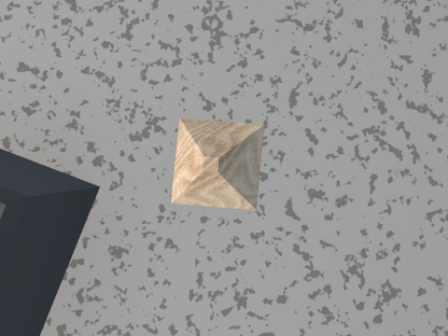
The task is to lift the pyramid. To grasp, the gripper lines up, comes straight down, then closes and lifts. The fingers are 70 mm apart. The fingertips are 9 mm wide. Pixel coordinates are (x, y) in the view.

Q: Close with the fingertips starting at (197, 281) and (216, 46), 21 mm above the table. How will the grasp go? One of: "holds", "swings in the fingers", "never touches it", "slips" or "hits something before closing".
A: never touches it
